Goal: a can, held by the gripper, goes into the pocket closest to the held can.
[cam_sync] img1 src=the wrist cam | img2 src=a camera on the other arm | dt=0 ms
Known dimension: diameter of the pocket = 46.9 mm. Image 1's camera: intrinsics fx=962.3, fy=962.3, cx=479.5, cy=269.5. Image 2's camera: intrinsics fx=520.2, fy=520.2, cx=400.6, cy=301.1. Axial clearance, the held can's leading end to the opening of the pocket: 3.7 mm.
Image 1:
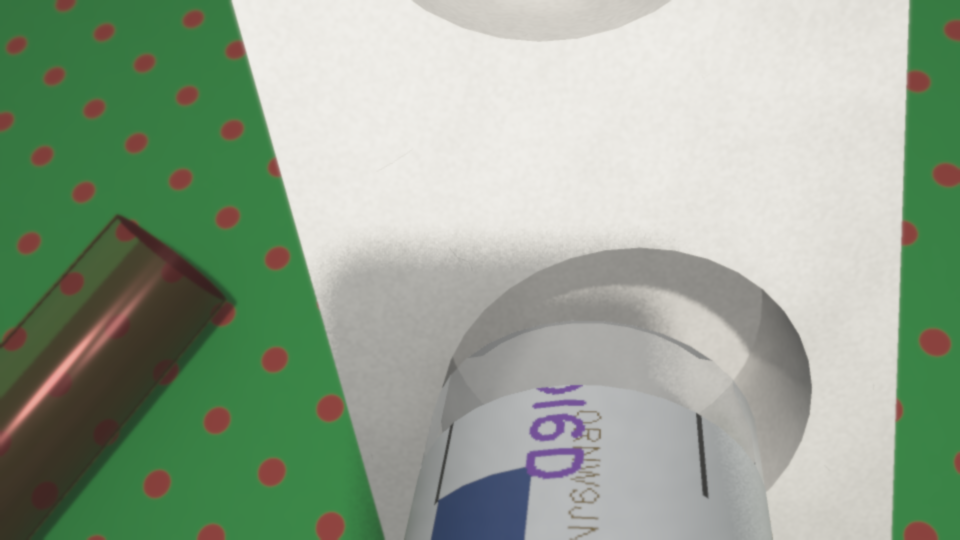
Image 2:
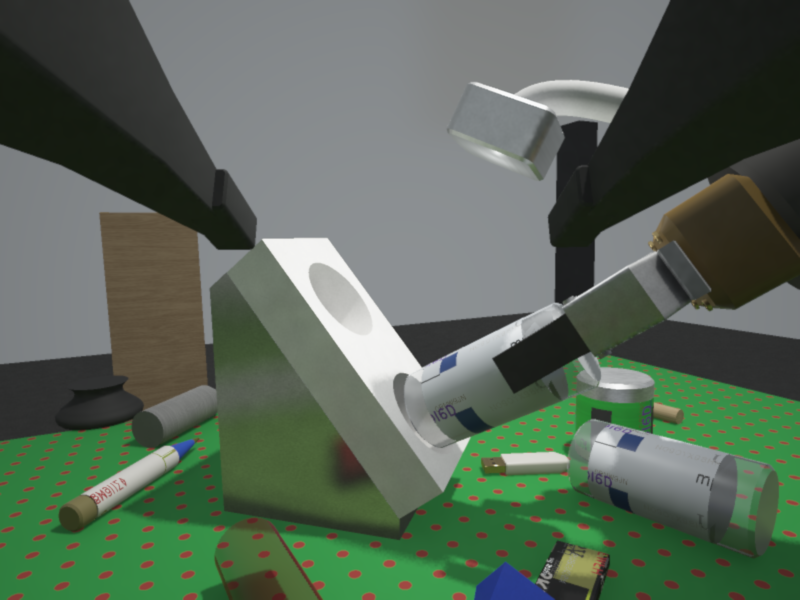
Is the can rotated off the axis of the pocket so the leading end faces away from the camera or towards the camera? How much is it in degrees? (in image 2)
away, 8°

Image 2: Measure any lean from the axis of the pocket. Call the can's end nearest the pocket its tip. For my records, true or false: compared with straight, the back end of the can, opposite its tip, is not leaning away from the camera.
True

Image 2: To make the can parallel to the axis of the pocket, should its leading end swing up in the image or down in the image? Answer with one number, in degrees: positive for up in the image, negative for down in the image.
-9

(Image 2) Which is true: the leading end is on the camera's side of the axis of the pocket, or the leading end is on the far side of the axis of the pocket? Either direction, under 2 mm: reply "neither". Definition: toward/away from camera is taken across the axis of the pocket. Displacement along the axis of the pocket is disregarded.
camera's side

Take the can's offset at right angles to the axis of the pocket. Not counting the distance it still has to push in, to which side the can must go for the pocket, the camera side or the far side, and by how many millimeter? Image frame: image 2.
To the far side, 5 mm.
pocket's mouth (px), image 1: (625, 413)
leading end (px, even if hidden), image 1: (591, 433)
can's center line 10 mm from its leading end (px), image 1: (588, 496)
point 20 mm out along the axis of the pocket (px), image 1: (650, 523)
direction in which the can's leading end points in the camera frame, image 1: [0.12, -0.59, 0.80]
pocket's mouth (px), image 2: (423, 411)
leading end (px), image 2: (426, 410)
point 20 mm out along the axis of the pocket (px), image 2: (454, 390)
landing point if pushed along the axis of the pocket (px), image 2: (420, 413)
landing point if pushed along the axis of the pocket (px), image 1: (588, 415)
